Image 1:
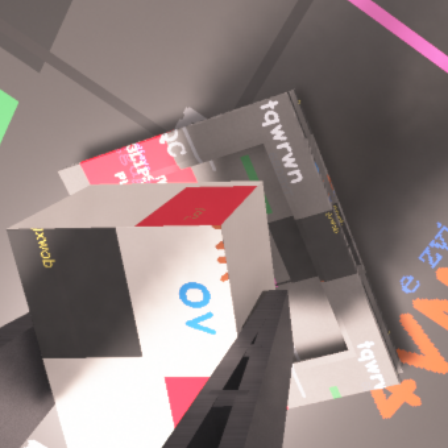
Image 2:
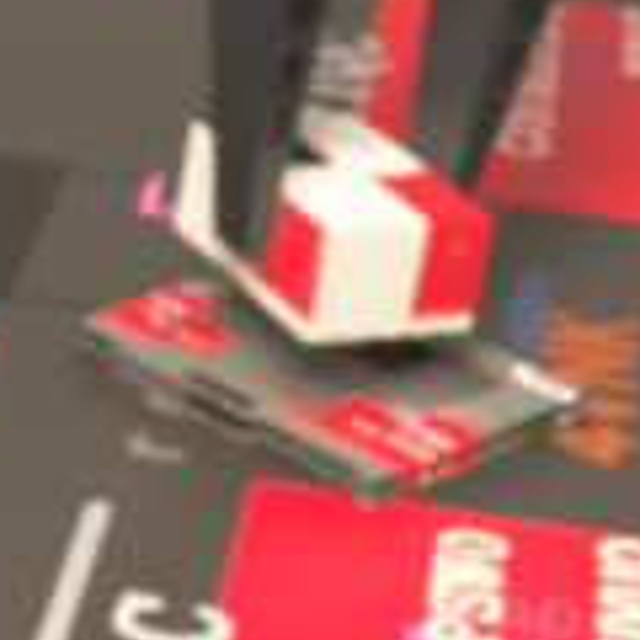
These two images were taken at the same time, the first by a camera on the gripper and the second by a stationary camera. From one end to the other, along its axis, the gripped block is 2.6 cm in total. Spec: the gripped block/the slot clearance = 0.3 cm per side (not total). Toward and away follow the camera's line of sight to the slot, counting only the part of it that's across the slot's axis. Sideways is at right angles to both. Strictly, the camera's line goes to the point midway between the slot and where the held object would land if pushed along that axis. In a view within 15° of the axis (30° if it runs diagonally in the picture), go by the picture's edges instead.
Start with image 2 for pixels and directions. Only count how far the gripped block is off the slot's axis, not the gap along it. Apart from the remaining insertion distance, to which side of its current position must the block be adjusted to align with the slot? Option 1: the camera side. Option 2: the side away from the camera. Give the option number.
1
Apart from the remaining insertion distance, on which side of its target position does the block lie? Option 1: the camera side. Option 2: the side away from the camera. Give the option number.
2
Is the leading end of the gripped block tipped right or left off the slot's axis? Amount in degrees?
4 degrees left
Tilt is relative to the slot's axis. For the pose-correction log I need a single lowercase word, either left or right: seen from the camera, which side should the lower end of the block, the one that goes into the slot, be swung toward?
right
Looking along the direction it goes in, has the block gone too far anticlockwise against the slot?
No
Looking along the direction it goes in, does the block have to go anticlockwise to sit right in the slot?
Yes
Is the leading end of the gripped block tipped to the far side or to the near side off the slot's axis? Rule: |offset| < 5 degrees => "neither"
neither
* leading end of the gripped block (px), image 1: (195, 294)
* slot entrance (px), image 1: (233, 274)
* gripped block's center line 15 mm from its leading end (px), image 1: (167, 329)
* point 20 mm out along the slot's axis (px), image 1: (198, 312)
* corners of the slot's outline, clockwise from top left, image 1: (111, 192), (262, 144), (348, 352), (208, 385)
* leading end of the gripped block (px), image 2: (318, 276)
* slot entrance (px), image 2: (324, 351)
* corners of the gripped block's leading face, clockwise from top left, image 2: (175, 226), (327, 217), (467, 329), (307, 341)
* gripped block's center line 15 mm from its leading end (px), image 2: (330, 215)
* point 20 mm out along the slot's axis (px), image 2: (334, 270)
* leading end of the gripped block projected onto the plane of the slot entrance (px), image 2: (309, 346)
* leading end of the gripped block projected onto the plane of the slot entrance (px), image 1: (225, 263)
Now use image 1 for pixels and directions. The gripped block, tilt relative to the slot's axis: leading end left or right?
left
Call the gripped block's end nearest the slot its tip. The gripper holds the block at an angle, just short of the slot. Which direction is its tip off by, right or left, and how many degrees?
Left, 4 degrees
